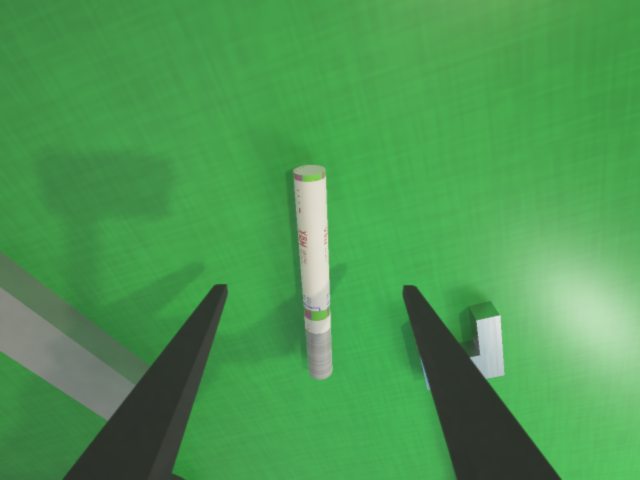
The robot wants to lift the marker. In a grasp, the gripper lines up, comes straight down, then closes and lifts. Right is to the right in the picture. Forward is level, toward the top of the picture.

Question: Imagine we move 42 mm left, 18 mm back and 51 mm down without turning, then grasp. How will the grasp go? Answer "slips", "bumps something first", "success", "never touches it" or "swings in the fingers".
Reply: bumps something first

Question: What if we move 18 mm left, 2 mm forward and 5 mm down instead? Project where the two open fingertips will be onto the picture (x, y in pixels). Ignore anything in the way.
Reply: (188, 278) and (360, 279)

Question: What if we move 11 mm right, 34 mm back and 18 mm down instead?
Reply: (264, 320) and (409, 321)

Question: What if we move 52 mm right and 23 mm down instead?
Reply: (344, 259) and (499, 260)
